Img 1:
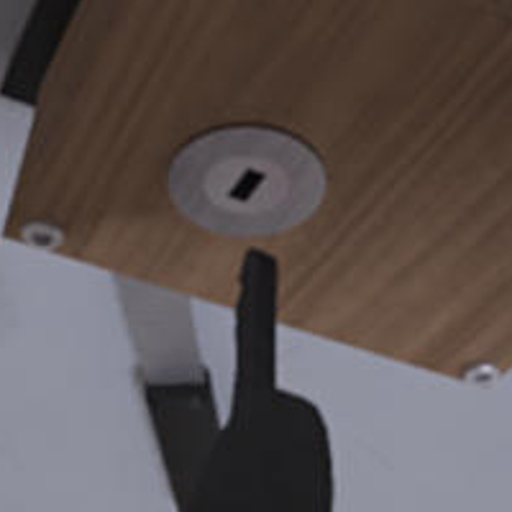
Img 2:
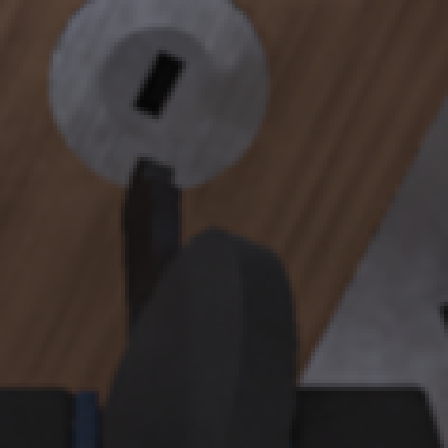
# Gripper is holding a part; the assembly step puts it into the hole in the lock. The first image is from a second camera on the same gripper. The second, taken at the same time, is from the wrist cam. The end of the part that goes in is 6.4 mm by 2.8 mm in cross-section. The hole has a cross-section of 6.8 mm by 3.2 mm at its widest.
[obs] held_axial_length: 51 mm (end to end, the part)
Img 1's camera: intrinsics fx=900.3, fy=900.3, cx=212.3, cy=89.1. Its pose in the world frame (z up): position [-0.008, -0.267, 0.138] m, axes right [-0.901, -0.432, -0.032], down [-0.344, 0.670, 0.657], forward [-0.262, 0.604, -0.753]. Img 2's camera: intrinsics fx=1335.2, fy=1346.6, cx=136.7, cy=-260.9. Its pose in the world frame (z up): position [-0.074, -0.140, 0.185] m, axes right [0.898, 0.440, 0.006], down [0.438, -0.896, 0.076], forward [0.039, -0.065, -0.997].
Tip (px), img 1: (257, 254)
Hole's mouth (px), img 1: (246, 185)
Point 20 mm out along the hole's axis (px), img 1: (245, 300)
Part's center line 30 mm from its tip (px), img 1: (249, 465)
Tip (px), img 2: (148, 170)
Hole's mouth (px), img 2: (159, 84)
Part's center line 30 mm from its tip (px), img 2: (167, 376)
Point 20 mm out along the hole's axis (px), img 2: (164, 159)
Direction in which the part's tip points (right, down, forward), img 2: [-0.04, -0.17, 0.98]
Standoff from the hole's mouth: 15.0 mm
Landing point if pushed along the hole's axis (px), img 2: (146, 113)
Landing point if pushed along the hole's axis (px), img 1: (256, 170)
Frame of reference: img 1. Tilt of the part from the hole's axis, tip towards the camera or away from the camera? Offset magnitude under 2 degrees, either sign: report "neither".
Away
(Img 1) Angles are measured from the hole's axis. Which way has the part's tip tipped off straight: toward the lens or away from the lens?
Away from the lens, by 6°.
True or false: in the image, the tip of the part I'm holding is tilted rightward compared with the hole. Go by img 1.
True
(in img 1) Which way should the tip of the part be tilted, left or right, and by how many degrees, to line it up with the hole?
Left, 2 degrees
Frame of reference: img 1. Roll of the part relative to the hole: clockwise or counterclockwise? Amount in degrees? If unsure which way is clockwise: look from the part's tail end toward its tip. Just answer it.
Counterclockwise, 1 degree
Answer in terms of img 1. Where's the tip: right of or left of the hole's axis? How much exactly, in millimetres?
Right, 1.4 mm
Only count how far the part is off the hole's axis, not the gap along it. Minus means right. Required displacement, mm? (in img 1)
1.4 mm
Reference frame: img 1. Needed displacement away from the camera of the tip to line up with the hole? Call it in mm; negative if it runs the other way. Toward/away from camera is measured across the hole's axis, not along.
3.0
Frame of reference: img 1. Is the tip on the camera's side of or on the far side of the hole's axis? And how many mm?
Camera's side, 3.0 mm
